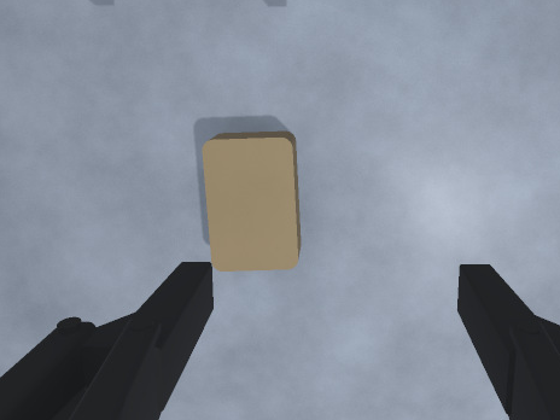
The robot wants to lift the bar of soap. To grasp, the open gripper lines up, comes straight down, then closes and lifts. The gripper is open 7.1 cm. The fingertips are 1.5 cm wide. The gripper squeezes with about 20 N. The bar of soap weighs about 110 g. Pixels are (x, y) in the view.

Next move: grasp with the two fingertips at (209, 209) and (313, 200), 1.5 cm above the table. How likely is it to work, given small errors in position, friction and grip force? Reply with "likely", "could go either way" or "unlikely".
could go either way
